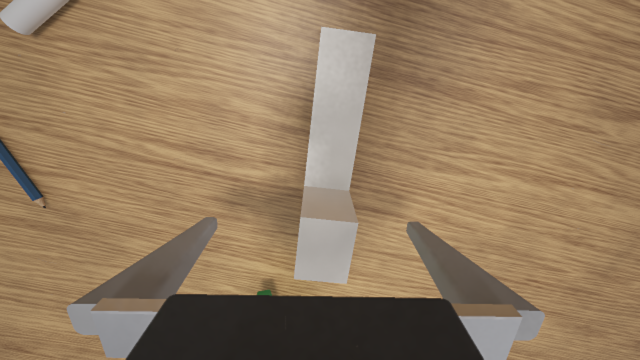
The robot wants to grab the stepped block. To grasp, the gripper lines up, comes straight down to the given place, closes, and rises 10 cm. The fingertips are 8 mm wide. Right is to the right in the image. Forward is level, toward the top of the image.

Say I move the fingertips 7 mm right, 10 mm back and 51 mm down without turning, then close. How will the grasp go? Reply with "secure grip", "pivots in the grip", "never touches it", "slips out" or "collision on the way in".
secure grip

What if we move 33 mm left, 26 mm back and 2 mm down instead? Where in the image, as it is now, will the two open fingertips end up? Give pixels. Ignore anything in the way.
(168, 259) and (346, 262)
